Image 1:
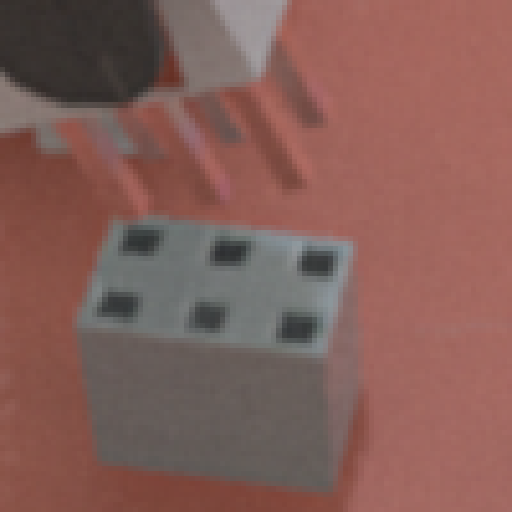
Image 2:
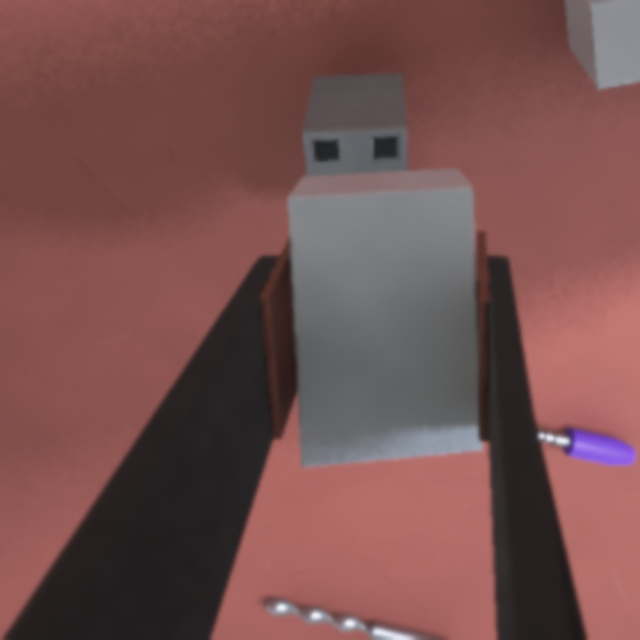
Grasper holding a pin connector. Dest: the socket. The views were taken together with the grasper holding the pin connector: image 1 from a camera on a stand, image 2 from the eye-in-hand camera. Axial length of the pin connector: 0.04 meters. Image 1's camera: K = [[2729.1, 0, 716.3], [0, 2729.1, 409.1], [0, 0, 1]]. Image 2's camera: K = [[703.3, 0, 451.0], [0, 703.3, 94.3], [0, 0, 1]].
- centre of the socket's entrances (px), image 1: (217, 280)
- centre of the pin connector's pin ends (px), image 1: (227, 165)
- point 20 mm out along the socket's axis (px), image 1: (206, 173)
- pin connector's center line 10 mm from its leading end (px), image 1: (192, 108)
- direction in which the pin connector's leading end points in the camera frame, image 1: [0.33, 0.66, 0.67]
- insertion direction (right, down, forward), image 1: [-0.07, 0.65, 0.76]
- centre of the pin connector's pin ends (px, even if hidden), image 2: (384, 252)
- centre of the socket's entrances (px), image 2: (359, 200)
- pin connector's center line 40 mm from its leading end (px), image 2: (387, 325)
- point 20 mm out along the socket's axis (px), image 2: (356, 259)
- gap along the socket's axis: 16.5 mm
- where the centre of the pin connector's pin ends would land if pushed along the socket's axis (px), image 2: (384, 203)
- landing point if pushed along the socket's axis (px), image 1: (236, 253)
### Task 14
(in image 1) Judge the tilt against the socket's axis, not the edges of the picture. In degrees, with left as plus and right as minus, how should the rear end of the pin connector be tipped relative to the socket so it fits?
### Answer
-22°
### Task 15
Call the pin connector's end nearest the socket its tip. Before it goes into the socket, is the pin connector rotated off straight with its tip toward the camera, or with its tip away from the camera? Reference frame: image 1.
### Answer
It's rotated with its tip toward the camera.
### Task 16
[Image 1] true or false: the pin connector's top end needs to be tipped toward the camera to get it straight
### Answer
true
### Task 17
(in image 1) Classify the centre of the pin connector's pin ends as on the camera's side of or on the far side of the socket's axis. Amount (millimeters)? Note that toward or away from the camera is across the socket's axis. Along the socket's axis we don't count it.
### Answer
far side, 4.7 mm
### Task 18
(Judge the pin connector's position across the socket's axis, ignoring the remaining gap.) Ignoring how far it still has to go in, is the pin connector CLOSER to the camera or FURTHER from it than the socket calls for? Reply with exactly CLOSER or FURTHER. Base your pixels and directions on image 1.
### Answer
FURTHER
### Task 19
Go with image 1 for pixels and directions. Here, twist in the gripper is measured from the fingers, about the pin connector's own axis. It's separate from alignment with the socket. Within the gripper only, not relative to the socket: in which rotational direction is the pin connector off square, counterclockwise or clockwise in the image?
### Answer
Counterclockwise
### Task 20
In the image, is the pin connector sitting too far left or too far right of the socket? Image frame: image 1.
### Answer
Right
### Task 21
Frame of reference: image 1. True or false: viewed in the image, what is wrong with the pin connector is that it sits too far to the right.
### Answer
True
